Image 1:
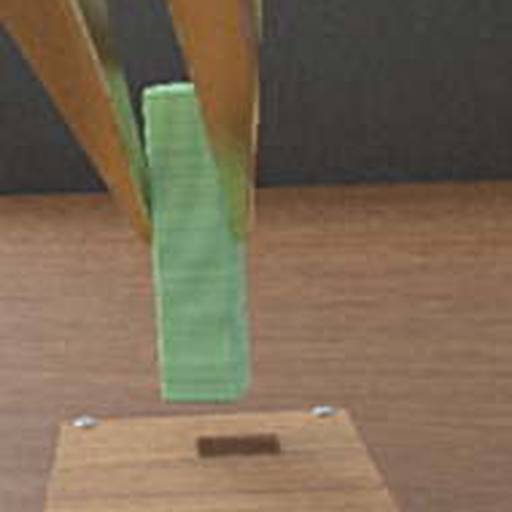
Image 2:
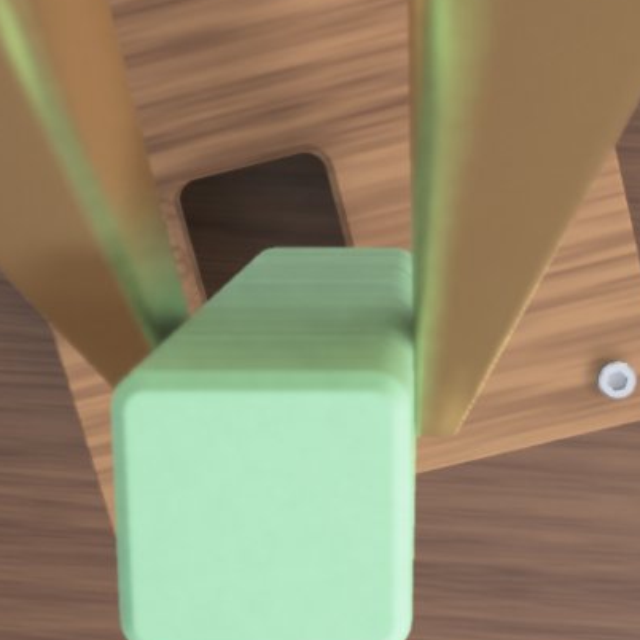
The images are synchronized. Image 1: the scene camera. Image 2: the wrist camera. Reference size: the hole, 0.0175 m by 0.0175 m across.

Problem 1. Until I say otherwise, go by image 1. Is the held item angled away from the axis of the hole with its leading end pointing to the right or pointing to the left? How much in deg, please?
0.0 degrees

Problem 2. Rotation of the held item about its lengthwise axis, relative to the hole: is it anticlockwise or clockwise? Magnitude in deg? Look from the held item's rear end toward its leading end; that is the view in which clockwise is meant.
Clockwise, 13.9 degrees

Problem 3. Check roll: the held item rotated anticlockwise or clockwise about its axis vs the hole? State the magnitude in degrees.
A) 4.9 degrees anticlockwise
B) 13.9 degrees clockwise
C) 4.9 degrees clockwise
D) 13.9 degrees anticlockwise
B

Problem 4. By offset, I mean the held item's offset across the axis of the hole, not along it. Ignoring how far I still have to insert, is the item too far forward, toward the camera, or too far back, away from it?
It's too far back.

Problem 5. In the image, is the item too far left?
Yes
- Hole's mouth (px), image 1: (240, 445)
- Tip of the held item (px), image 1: (207, 395)
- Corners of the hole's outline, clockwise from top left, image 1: (199, 437), (278, 434), (284, 454), (201, 458)
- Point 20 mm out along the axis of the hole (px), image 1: (235, 355)
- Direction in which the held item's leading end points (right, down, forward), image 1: [0.07, 0.99, 0.09]
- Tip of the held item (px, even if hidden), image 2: (336, 327)
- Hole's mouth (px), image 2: (264, 244)
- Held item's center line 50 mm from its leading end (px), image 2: (292, 439)
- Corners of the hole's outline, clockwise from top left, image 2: (167, 186), (320, 148), (359, 300), (210, 337)
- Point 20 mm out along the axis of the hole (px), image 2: (241, 264)
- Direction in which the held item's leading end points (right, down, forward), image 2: [0.00, -0.20, 0.98]
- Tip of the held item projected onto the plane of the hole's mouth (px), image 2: (341, 314)
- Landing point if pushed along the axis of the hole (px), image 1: (209, 436)
